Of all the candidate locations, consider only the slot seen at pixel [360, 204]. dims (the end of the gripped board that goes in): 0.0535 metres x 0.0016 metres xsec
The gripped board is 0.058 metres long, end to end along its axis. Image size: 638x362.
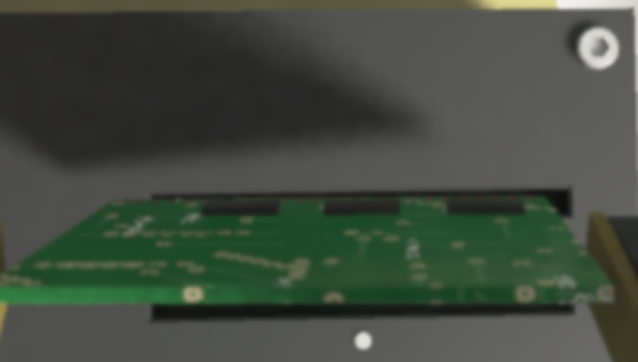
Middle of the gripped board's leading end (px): (327, 203)
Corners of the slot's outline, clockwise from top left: (149, 194), (568, 188), (569, 214), (150, 220)
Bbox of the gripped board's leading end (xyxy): [120, 196, 538, 211]
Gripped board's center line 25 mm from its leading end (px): (315, 235)
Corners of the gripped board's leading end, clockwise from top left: (120, 199), (538, 196), (538, 209), (120, 211)
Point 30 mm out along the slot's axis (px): (384, 202)
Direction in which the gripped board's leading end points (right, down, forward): [0.08, -0.08, 0.99]
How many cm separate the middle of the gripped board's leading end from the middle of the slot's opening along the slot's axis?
Unclear when looking along the axis: roughly 0.00 to 2.00 cm. A side view would settle it.
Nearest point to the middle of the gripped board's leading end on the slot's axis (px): (367, 203)
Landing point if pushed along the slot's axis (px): (322, 204)
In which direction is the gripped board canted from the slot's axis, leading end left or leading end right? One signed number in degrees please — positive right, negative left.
+7
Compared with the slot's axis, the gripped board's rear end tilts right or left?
Left
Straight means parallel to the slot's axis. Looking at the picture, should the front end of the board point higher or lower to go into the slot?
lower
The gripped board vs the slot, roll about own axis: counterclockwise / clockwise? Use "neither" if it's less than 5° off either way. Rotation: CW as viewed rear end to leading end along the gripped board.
neither
